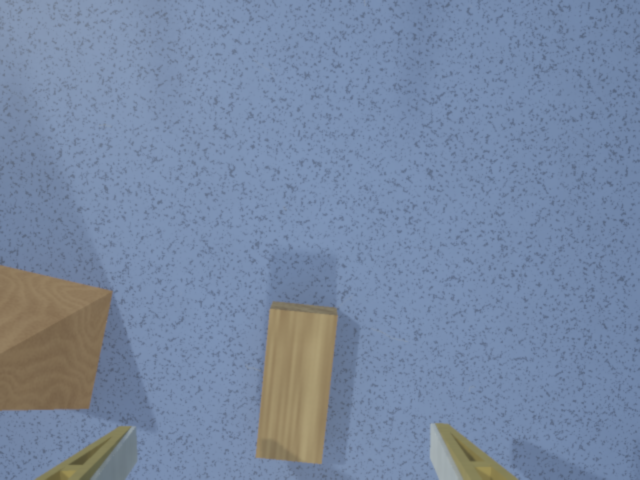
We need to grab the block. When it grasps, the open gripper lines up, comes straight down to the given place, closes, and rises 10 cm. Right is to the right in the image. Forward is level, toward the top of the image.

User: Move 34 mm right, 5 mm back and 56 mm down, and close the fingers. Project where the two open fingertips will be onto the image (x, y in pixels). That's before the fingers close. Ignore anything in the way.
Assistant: [272, 386] and [484, 384]

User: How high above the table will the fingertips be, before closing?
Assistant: 8 mm

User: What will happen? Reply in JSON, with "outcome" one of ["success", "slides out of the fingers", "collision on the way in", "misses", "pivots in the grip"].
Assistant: {"outcome": "collision on the way in"}

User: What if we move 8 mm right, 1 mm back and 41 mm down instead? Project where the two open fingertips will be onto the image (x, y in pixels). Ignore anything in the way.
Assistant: [197, 391] and [426, 389]

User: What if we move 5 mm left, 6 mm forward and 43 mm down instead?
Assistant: [163, 370] and [390, 368]
